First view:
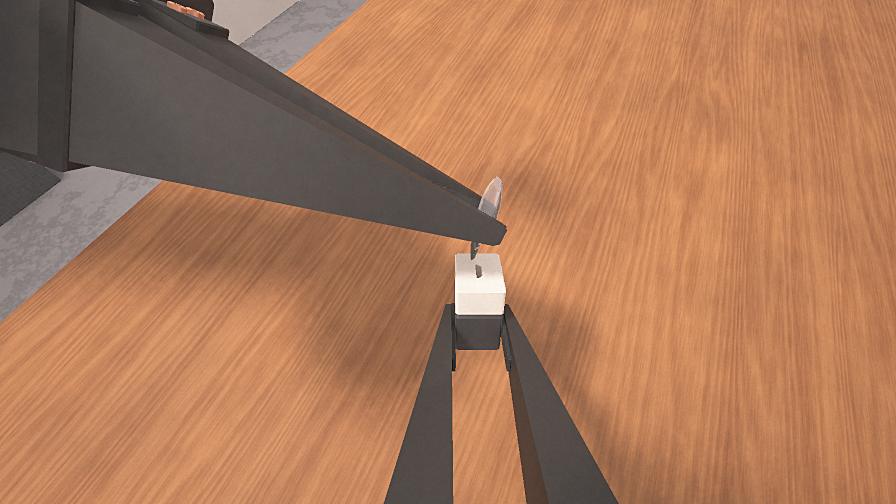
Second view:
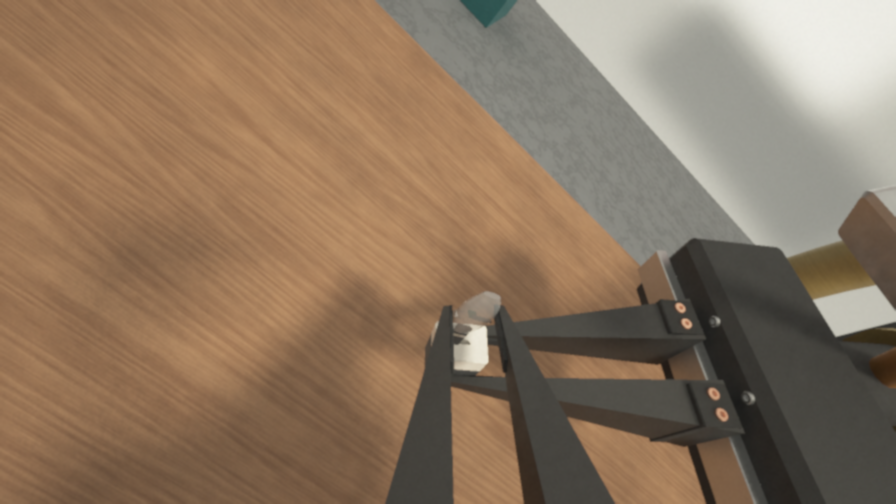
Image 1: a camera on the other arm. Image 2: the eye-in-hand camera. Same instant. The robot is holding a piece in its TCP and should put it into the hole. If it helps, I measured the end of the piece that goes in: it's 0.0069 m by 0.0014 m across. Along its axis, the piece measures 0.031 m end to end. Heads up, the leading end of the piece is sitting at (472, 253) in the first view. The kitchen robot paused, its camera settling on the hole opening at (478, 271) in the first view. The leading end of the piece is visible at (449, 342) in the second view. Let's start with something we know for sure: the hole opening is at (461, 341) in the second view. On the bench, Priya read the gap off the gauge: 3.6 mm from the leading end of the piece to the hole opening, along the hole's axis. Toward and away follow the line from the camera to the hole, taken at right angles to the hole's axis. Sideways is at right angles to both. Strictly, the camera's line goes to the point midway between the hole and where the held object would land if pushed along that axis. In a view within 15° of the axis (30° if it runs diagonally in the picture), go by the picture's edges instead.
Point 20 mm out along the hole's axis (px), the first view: (481, 220)
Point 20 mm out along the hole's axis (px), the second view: (474, 321)
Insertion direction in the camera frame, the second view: [-0.21, 0.57, 0.80]
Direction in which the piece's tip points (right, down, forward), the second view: [-0.46, 0.66, 0.60]
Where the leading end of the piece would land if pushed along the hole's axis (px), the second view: (447, 345)
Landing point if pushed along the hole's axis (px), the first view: (472, 261)

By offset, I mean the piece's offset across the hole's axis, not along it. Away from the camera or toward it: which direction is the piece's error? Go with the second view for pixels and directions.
Toward the camera.

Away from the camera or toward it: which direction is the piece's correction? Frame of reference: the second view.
Away from the camera.

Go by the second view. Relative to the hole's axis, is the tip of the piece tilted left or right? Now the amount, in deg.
Left, 7.9°

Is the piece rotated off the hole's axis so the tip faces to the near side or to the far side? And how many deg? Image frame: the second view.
Near side, 17.3°
